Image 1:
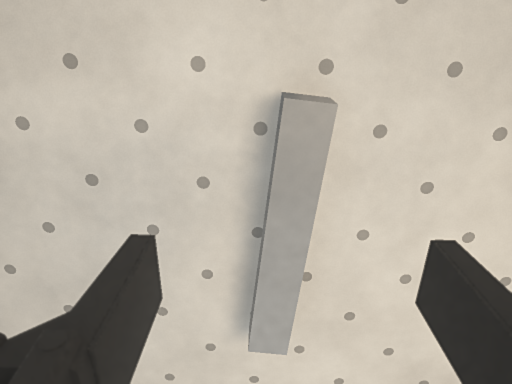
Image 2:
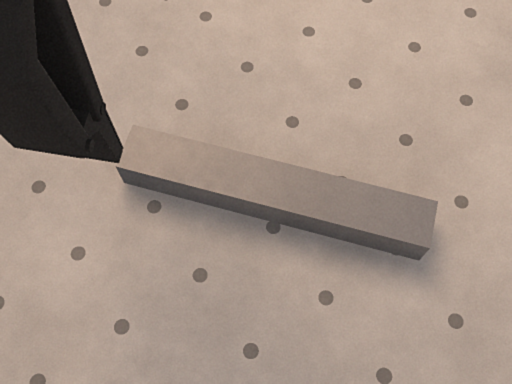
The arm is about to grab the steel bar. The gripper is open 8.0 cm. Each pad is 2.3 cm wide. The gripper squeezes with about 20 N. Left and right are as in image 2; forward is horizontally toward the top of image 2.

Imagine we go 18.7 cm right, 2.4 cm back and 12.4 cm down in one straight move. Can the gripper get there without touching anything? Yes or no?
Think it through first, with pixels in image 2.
Path of the gripper's tip: (121, 66) to (456, 214)
Height above the table: 15.1 cm to 2.7 cm
Nothing is in the way.
Answer: Yes
